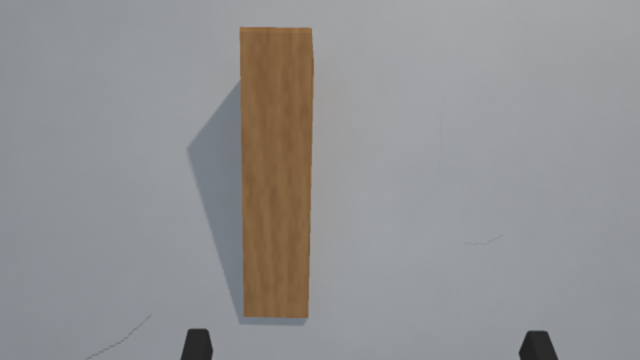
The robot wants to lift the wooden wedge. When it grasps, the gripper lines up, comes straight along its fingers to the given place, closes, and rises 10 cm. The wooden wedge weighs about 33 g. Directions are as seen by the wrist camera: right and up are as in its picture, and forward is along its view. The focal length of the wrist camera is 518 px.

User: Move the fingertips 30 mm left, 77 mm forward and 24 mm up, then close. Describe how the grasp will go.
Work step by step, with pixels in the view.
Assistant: Open fingertips: (177, 218) and (371, 219)
Their height above the table: 8 mm
Way in: clear.
The fingers overlap it by 10 mm from their tips.
Width at the pads: 25 mm
Once gripped, the pads press on it head-on.
Weight: about 33 g
Center of mass: (278, 144)
The pads can hold that.
Answer: It's held firmly, and lifts cleanly.

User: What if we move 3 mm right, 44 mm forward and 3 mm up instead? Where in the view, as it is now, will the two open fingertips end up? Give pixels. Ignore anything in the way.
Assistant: (247, 288) and (478, 289)

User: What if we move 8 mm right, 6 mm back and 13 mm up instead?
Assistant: (238, 291) and (564, 293)

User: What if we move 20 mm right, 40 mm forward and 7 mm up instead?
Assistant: (299, 279) and (535, 280)
